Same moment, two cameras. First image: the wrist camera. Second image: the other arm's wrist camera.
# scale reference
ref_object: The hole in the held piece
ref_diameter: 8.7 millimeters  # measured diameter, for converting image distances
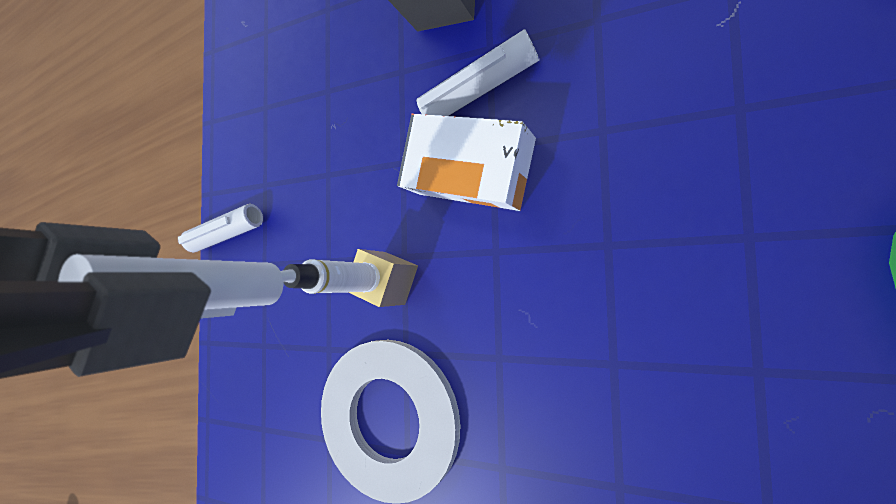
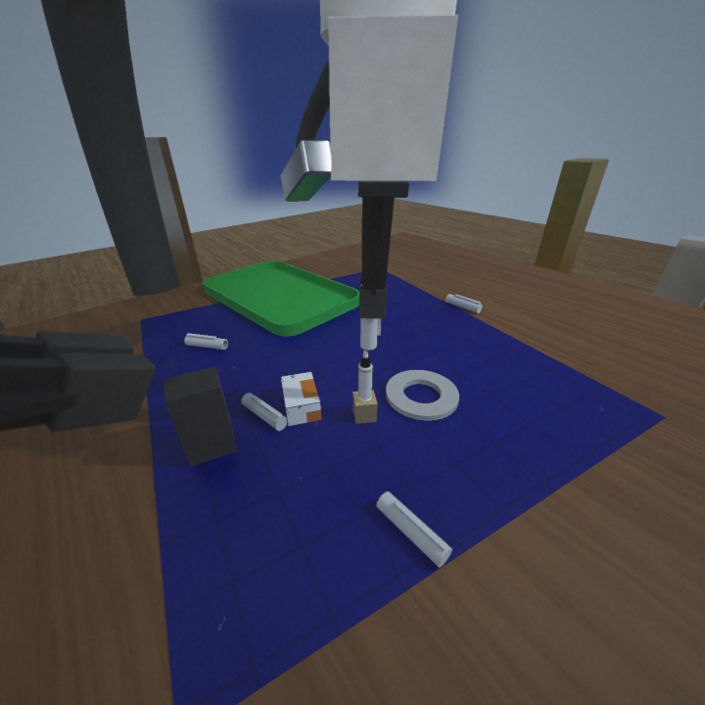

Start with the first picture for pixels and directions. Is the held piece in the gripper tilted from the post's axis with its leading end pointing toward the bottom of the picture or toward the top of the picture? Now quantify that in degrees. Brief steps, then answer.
Leading end at (268,283)
10 mm back along its center line: (238,284)
If it were straight, that would be at (238,283)
The difference has a component of 0.3 px toward the bottom of the picture
At about 3.85 px/mm, that's 0.3 / 3.85 = 0.1 mm
Its tail end leans asin(0.1 / 10) = 1° that way, so its leading end points toward the top of the picture
So: Up, 1°

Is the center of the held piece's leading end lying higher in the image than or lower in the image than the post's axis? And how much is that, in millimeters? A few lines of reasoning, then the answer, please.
Leading end at (268,283), post at (277,275)
Gap along the axis ≈ 3.2 mm
Pushed straight on, it lands at (276,283)
Its miss has a component of 8.0 px toward the bottom of the picture
Scale that way ≈ 3.49 px/mm
Offset = 8.0 / 3.49 = 2.3 mm
So: Lower, 2.3 mm
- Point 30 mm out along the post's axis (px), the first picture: (176,273)
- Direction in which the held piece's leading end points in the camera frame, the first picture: [0.42, 0.05, 0.91]
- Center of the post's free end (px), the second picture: (365,350)
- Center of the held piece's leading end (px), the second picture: (368,346)
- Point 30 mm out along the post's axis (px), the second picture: (366,313)
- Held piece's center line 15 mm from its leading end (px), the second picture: (368,327)
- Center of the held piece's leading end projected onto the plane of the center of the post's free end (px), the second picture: (368,349)
